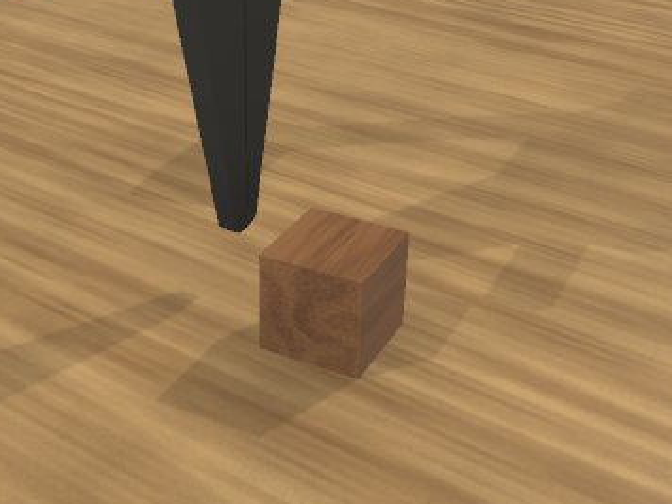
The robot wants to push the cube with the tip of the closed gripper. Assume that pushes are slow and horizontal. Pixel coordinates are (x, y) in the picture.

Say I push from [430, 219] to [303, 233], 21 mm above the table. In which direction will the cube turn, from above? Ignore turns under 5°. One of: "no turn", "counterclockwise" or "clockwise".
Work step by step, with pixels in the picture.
In the picture, it goes mostly left.
The center of mass is at [334, 290]. Projected to the push's height, it's at [334, 261].
The push's line passes above the center of mass.
Pushing left, above the center of mass, turns it counterclockwise.
Answer: counterclockwise
